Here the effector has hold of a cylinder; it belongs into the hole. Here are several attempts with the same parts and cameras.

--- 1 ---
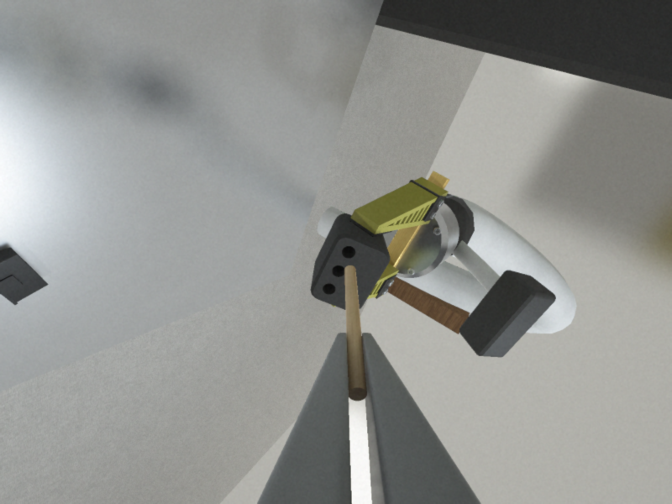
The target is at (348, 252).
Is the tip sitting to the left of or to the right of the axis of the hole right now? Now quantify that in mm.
Right, 0.2 mm

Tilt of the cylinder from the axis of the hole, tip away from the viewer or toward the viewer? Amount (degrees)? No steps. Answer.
0 degrees

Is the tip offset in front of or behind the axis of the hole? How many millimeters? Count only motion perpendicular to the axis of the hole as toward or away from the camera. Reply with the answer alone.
In front, 0.4 mm

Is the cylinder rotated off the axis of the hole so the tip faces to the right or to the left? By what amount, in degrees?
0 degrees

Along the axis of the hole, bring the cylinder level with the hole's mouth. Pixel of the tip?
(349, 251)

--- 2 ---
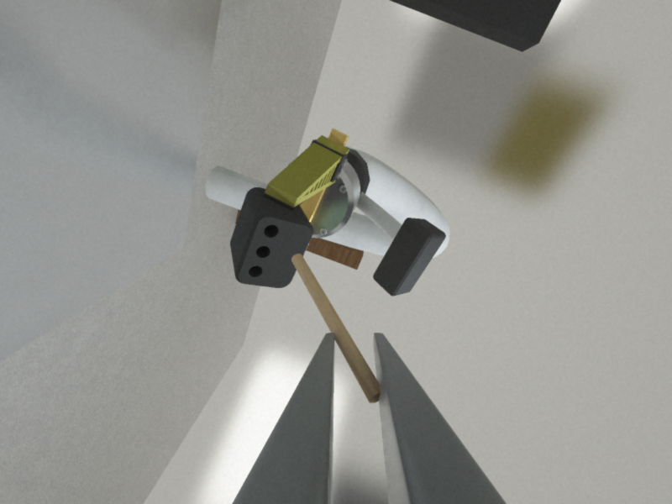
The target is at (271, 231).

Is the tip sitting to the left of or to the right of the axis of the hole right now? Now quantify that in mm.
Right, 4.9 mm

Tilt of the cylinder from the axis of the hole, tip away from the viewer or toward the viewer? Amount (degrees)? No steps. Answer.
Toward, 4 degrees

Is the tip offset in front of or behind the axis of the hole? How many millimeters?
Behind, 1.2 mm

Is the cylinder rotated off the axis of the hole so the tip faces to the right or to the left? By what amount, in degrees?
Left, 4 degrees

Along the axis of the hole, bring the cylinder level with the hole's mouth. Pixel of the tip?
(284, 229)

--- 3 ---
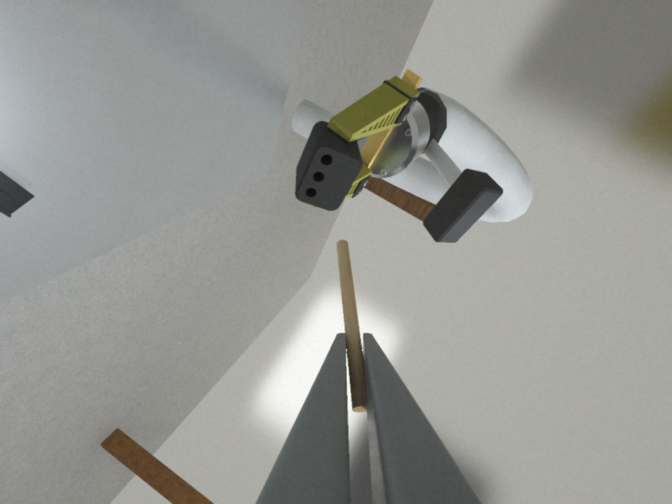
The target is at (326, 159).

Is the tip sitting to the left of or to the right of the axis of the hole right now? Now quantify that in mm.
Right, 2.8 mm

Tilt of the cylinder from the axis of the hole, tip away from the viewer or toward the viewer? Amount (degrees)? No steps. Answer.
0 degrees

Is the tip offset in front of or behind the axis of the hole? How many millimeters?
Behind, 1.2 mm

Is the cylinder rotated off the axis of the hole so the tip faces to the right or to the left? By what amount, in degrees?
0 degrees

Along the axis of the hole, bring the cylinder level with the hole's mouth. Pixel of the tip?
(332, 161)

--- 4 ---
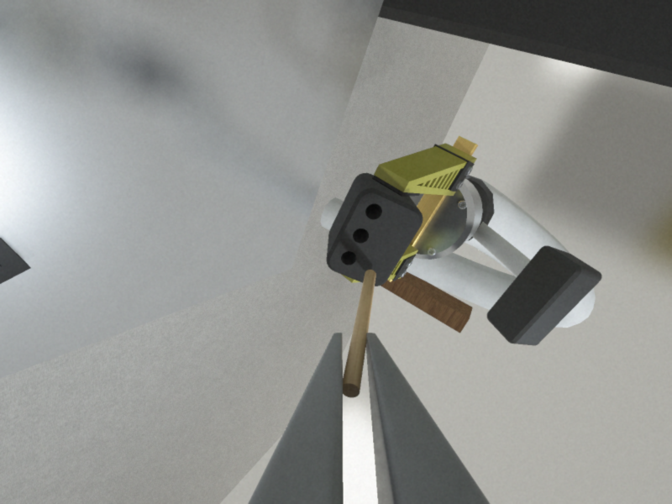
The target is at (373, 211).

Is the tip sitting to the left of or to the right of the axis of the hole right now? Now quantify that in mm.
Left, 5.9 mm

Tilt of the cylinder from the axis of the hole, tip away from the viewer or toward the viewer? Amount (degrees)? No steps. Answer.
Away, 5 degrees

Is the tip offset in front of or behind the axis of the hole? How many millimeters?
Behind, 22.4 mm

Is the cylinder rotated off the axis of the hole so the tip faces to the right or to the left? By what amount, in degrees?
Right, 9 degrees

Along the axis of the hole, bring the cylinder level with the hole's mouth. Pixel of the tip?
(369, 270)

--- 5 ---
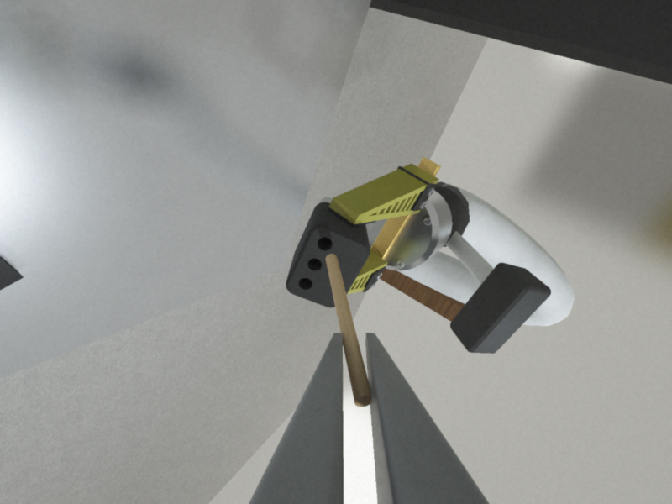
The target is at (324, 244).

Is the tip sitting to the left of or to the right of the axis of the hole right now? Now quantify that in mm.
Right, 2.8 mm

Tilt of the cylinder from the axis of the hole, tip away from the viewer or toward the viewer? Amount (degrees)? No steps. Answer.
Toward, 6 degrees

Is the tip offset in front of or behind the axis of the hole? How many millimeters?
Behind, 1.2 mm

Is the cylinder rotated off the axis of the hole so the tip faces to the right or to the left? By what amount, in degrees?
Left, 10 degrees

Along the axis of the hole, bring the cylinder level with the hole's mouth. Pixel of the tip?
(331, 247)

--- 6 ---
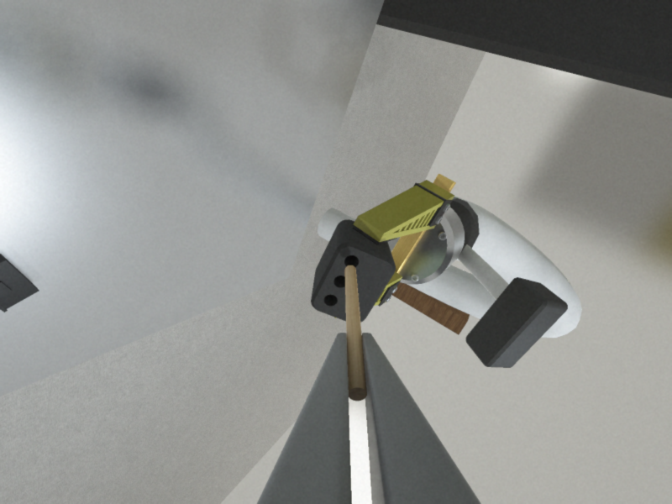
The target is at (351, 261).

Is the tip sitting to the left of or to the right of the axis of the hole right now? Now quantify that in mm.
Left, 0.7 mm

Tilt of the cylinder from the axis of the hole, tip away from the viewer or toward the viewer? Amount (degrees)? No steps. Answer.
0 degrees

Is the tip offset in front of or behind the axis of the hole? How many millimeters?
In front, 0.3 mm

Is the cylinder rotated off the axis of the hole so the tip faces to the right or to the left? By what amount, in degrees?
0 degrees

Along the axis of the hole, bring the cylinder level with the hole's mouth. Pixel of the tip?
(349, 261)

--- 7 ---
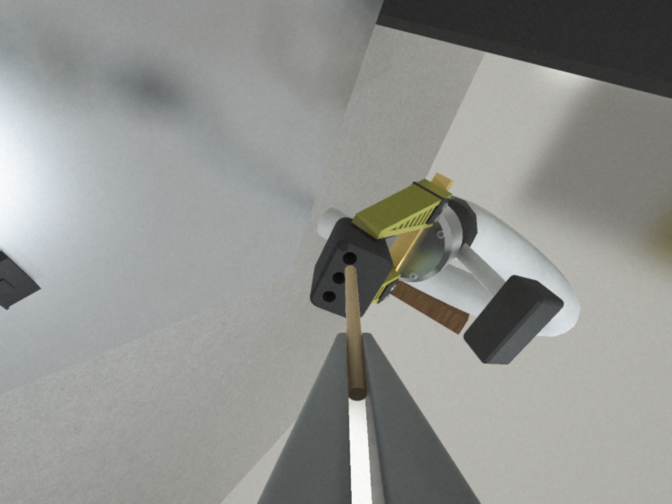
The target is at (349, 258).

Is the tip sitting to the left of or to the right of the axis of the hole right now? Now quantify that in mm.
0.0 mm

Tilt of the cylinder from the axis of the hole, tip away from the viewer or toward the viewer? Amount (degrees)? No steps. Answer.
0 degrees

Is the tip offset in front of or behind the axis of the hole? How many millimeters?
0.0 mm

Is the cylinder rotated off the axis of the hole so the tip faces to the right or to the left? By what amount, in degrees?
0 degrees

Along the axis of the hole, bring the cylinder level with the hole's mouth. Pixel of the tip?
(349, 258)
